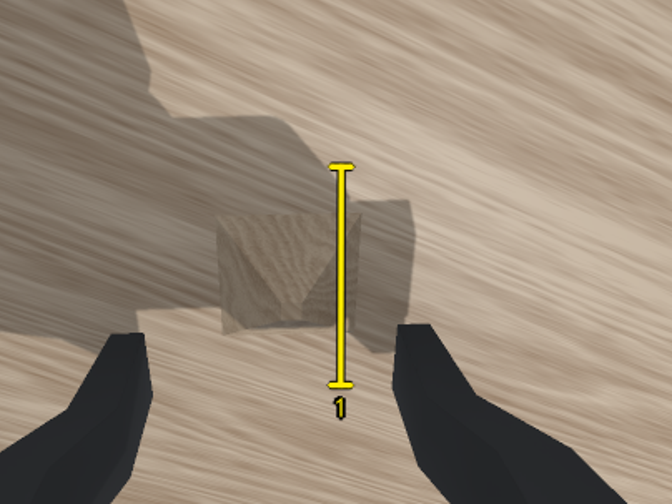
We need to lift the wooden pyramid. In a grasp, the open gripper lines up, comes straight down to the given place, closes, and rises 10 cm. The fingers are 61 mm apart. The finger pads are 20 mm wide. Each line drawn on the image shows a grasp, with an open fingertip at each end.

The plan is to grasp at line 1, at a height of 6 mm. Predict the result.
It slips out of the fingers as they lift.
